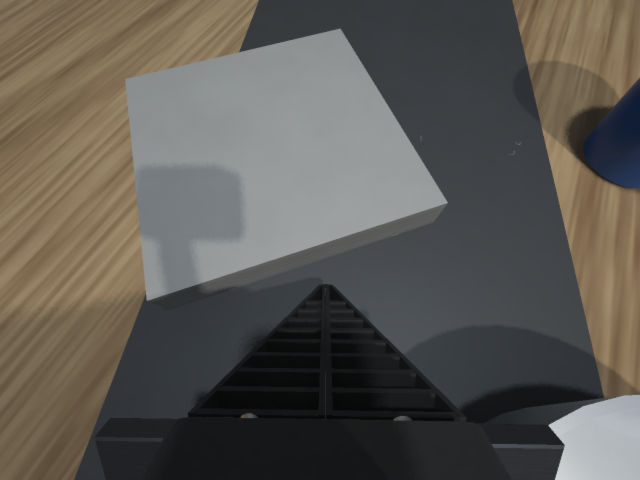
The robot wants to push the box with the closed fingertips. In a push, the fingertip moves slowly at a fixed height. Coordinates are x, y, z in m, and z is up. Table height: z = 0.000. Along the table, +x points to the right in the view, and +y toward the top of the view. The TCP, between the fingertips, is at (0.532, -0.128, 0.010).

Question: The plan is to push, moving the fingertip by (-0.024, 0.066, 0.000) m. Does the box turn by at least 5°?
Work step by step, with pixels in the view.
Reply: The push goes from (325, 295) to (285, 190).
In the view, it goes mostly up.
The center of mass is at (269, 146).
The push's line passes through the center of mass.
Pushing up, through the center of mass, slides it with almost no turn.
Answer: No.

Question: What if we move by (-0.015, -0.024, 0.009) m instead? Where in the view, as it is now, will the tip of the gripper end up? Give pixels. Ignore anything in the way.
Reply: (293, 341)

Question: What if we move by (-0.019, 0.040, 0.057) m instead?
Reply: (277, 165)

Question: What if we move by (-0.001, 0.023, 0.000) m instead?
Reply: (323, 254)
